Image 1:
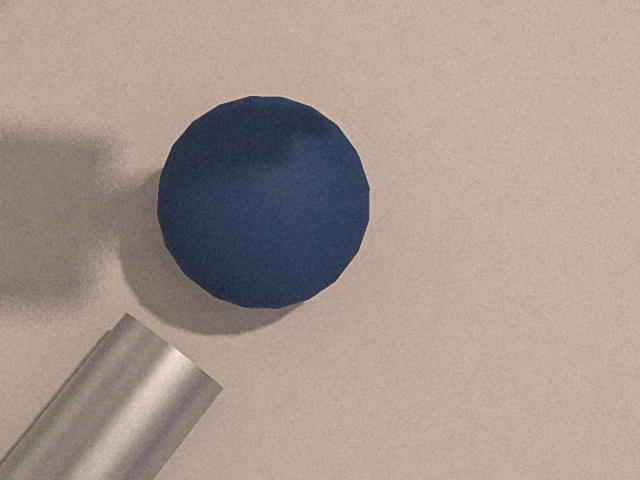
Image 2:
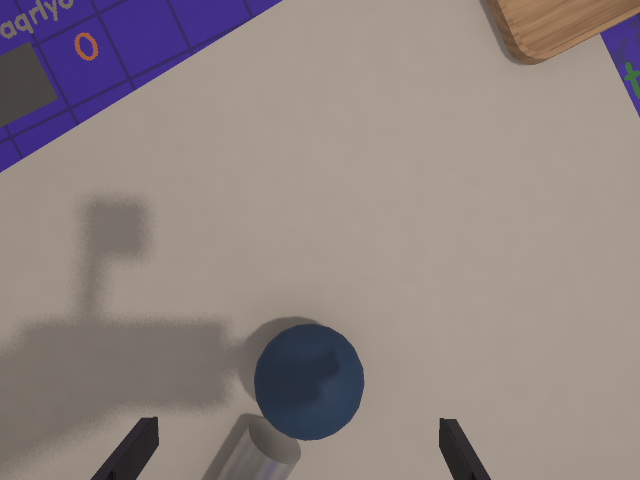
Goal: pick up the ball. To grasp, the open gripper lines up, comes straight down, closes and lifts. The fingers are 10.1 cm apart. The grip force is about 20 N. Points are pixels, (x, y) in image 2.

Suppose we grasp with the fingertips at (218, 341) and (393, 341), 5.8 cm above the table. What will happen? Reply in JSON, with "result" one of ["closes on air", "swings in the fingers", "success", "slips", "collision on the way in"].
{"result": "closes on air"}
